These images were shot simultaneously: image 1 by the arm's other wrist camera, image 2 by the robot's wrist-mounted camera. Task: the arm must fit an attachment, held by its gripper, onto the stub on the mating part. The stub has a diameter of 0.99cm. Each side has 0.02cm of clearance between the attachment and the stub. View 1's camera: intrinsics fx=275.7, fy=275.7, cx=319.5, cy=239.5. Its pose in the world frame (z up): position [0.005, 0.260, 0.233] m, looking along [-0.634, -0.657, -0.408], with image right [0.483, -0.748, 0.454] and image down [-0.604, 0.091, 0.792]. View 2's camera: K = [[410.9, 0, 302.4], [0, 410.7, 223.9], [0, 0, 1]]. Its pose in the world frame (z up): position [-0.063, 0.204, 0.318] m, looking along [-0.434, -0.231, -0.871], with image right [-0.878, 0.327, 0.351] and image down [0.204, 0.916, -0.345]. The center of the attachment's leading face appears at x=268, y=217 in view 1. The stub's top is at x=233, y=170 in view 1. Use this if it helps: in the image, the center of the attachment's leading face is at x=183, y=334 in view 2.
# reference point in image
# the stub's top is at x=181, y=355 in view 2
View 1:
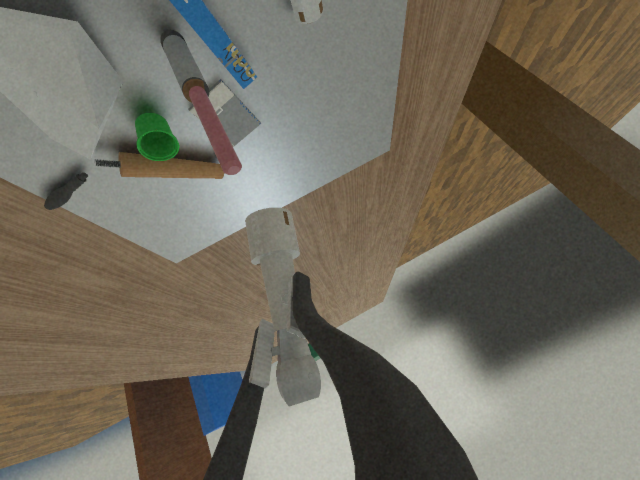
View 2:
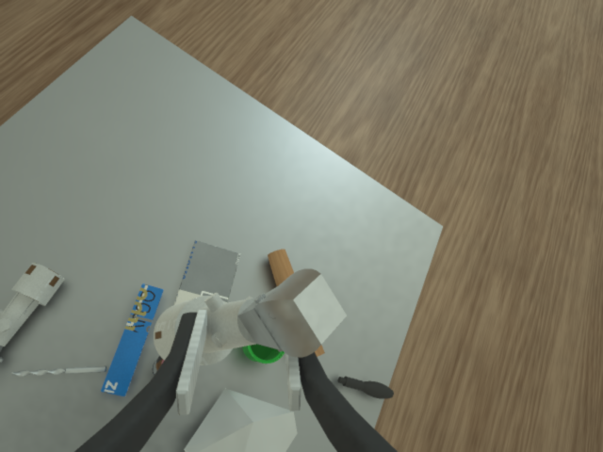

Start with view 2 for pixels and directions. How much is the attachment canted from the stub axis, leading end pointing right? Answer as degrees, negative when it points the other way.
-16.7
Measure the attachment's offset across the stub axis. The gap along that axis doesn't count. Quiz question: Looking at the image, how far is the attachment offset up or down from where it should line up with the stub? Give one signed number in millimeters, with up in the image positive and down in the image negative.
+5.2 mm
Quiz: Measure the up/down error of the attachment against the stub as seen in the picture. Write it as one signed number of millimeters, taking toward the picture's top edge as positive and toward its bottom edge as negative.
+5.2 mm
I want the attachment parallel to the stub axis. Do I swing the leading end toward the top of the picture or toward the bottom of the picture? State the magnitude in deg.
down, 1.2°
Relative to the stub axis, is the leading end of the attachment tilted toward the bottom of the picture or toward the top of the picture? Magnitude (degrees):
up, 1.2°
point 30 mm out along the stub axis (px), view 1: x=255, y=215
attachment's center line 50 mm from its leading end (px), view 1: x=288, y=327
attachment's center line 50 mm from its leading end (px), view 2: x=256, y=320
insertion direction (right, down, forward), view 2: [-0.35, 0.35, 0.87]
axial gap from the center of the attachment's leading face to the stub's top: 32.4 mm
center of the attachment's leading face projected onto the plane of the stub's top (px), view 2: x=176, y=342
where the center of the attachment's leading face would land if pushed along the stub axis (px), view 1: x=245, y=170
